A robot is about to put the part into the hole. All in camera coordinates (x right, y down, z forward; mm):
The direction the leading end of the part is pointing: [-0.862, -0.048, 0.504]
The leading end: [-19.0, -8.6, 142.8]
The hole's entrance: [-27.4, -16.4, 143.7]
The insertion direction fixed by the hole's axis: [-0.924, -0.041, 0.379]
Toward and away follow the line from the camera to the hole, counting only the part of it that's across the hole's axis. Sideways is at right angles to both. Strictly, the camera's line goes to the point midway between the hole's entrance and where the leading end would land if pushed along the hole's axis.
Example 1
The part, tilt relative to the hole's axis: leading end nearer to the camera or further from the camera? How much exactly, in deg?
Further, 8.0 degrees
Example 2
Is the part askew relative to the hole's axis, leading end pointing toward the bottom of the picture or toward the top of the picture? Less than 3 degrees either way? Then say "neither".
neither
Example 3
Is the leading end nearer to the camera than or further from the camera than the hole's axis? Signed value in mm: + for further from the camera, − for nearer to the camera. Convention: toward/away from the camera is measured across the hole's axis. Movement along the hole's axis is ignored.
2
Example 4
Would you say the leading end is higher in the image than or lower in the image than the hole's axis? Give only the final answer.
Lower
